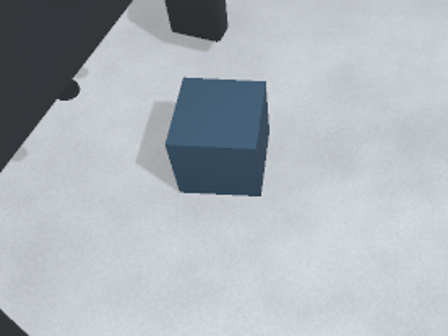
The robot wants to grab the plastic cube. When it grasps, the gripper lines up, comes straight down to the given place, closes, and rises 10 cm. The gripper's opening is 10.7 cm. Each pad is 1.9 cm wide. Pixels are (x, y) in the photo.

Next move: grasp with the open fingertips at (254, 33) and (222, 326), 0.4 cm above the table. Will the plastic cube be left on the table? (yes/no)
no
